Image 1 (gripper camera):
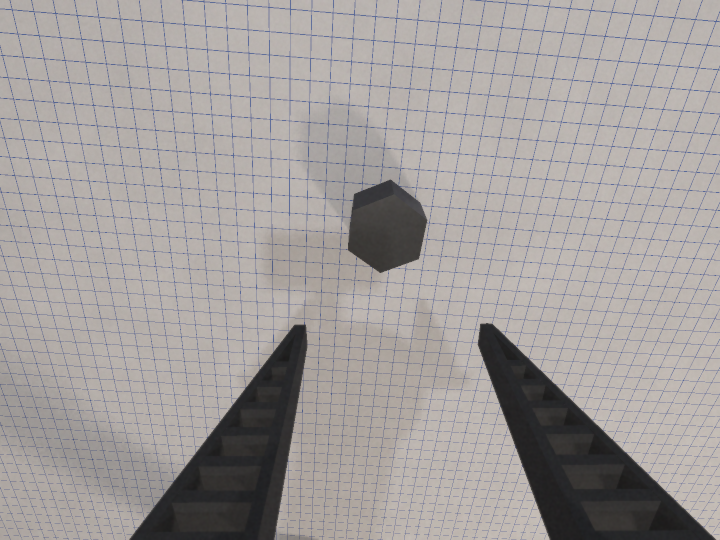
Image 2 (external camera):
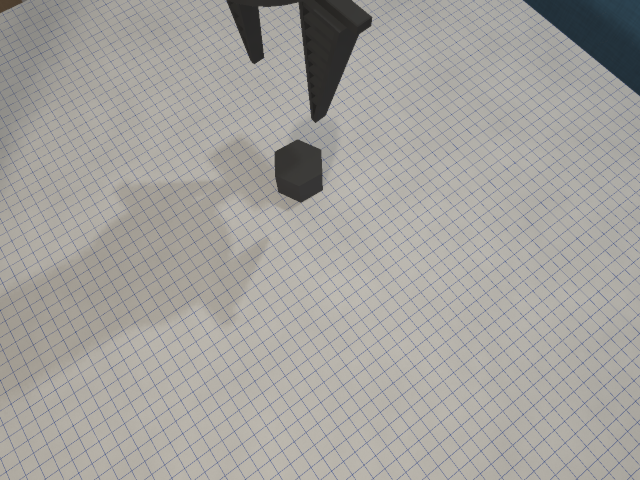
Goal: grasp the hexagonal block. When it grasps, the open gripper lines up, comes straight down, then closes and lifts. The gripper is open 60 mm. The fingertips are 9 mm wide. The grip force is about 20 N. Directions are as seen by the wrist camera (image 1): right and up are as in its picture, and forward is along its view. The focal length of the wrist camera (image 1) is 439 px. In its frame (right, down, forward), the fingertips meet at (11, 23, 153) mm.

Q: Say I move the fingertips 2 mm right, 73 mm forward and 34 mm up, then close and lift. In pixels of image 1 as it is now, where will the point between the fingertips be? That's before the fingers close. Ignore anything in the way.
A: (386, 248)

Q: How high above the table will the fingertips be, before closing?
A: 41 mm

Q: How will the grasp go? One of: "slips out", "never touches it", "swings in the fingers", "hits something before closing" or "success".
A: never touches it
